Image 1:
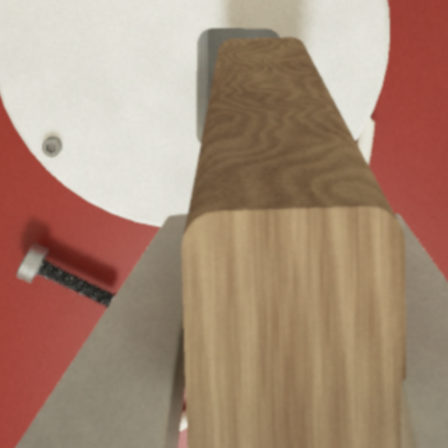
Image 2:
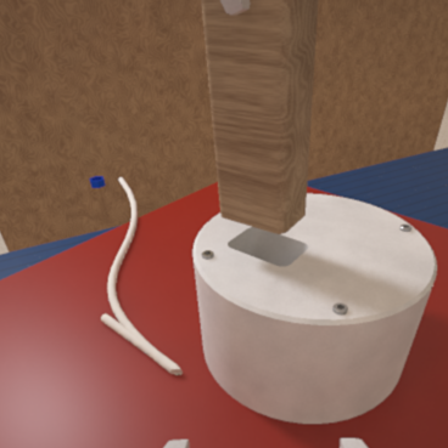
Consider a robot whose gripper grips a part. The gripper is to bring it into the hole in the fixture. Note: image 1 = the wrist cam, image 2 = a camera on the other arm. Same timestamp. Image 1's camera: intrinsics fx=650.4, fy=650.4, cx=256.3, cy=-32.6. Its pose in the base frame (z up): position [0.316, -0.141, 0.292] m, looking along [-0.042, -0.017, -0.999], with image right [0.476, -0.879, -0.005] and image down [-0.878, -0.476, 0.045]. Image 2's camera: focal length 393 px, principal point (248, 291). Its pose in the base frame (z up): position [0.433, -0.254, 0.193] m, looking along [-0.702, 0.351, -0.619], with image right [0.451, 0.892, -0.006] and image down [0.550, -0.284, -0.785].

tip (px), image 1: (263, 101)
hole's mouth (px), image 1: (239, 89)
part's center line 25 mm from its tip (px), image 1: (266, 127)
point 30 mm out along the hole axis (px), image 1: (235, 113)
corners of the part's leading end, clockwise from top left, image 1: (217, 39), (306, 36), (308, 163), (220, 166)
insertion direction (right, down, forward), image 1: [0.00, -0.04, 1.00]
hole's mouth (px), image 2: (267, 245)
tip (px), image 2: (262, 214)
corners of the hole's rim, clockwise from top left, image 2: (223, 245), (252, 225), (312, 245), (285, 269)
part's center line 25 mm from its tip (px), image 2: (262, 167)
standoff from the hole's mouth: 23 mm
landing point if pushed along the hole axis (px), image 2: (262, 252)
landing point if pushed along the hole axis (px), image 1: (262, 84)

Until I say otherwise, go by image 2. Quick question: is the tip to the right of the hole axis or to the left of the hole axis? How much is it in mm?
3 mm left

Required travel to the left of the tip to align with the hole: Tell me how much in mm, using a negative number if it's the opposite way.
-3

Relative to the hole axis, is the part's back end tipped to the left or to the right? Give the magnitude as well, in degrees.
2° left

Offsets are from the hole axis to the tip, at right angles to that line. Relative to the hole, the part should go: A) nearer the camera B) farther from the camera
B

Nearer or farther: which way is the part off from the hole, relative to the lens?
Nearer

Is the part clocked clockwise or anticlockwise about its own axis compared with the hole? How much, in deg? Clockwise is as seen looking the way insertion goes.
2° anticlockwise

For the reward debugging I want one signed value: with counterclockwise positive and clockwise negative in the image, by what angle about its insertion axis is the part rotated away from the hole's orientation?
2°

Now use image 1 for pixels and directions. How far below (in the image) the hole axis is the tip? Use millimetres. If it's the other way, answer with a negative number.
-1

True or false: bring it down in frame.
True
